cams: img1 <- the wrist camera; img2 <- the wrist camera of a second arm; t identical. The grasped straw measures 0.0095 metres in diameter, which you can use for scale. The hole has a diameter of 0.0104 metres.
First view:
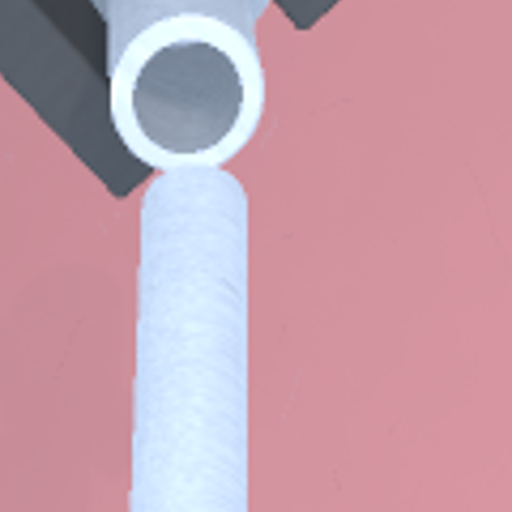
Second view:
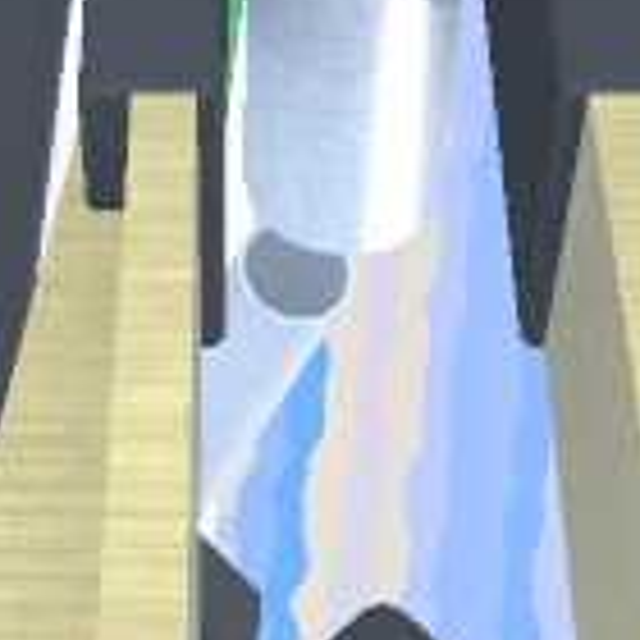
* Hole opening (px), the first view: [187, 98]
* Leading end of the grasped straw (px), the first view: [194, 208]
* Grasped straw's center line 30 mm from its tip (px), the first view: [190, 454]
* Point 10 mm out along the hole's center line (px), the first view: [192, 137]
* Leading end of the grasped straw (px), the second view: [296, 268]
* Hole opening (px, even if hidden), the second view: [341, 177]
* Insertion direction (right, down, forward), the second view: [0.01, -0.75, -0.66]
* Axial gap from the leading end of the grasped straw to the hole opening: 15.1 mm
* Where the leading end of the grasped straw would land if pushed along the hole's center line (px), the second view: [301, 142]
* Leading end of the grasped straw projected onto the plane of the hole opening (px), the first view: [187, 145]
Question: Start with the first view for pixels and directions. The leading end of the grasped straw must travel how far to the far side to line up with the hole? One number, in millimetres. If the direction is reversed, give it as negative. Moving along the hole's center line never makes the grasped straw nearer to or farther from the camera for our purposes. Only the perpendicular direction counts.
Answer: -4.4
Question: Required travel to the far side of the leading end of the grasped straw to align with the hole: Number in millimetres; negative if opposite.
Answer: -4.4
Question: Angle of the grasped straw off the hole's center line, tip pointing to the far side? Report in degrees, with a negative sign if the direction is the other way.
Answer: -17
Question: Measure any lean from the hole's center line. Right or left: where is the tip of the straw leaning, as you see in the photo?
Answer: right
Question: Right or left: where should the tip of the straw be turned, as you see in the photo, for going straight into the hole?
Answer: left
